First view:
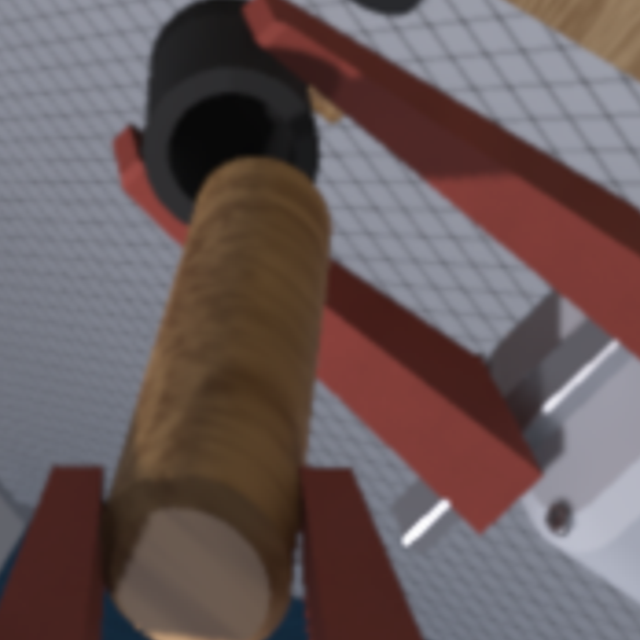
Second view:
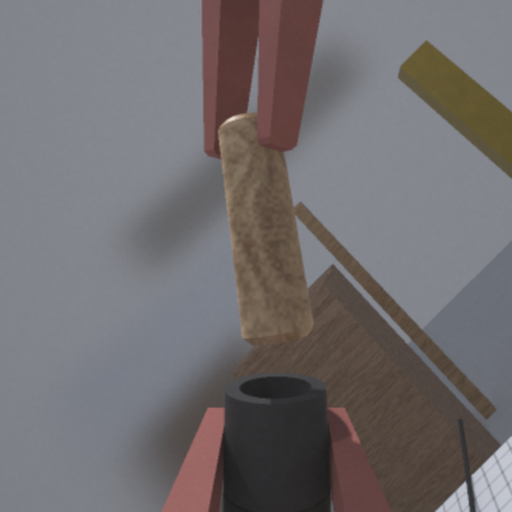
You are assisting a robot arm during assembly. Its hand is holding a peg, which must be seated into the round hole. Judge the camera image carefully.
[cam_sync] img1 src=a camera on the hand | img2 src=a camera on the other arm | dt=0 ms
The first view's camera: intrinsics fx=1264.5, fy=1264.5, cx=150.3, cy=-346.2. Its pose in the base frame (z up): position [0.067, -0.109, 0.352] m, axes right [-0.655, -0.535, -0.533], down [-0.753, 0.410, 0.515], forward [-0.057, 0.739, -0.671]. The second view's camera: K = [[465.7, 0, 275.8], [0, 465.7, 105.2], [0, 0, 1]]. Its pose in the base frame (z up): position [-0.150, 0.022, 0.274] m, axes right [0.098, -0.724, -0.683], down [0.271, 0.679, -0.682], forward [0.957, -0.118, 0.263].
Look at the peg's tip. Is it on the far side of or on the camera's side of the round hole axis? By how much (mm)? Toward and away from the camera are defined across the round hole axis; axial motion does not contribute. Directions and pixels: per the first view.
2.9 mm to the far side
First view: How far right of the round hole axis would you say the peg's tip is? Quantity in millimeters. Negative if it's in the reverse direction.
4.2
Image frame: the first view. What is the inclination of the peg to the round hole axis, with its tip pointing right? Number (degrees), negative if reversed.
10
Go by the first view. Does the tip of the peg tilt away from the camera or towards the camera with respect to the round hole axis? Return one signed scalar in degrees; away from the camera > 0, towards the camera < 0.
-1
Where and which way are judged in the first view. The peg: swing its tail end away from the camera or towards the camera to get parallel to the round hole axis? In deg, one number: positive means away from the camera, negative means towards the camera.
-1
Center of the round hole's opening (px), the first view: (231, 153)
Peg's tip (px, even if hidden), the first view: (265, 214)
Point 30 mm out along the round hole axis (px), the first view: (238, 268)
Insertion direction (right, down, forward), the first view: [0.03, -0.10, 0.99]
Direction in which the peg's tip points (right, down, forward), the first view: [0.20, -0.13, 0.97]
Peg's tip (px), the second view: (279, 339)
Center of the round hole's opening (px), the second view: (275, 386)
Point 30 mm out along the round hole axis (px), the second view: (274, 268)
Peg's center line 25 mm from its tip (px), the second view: (265, 243)
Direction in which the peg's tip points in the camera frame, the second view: [0.16, 0.92, -0.37]
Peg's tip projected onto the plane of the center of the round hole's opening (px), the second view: (280, 392)
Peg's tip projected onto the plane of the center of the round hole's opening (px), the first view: (260, 169)
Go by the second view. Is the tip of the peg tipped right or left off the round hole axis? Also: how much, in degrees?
8° right
